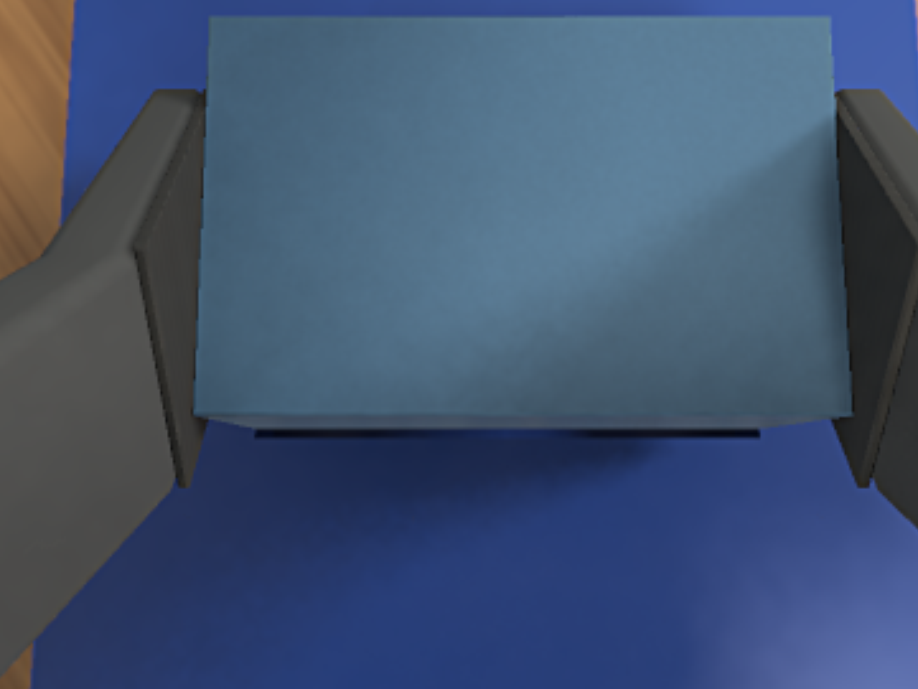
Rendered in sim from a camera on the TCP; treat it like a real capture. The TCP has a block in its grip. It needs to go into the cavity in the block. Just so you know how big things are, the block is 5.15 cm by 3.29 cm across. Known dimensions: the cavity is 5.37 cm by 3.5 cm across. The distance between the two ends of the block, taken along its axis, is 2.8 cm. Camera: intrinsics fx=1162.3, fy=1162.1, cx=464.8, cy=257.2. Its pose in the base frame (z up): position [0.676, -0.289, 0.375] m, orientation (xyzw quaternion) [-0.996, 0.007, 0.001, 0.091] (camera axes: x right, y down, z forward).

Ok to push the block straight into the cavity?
Yes. It's lined up and straight, so slide it straight in.
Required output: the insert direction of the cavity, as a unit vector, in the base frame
[0.00, 0.00, -1.00]
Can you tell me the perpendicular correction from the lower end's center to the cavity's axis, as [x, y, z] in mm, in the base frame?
[-0.1, 0.3, 0.0]
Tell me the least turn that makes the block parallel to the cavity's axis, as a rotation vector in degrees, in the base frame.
[0, 0, 0]
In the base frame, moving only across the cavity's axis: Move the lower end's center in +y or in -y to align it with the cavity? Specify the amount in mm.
+y, 0.3 mm
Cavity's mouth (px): (506, 275)
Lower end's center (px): (508, 269)
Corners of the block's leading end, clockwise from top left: (266, 118), (748, 117), (763, 428), (256, 428)
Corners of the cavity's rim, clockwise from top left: (265, 121), (745, 120), (760, 438), (254, 438)
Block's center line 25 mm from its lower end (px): (519, 218)
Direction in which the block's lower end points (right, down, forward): [0.00, 0.18, 0.98]
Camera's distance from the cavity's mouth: 12.7 cm
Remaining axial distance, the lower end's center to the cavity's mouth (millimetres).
Hard to tell from nearly end-on: about 0 to 7 mm. A side view would settle it.
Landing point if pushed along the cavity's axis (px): (507, 278)
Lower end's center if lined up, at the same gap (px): (507, 267)
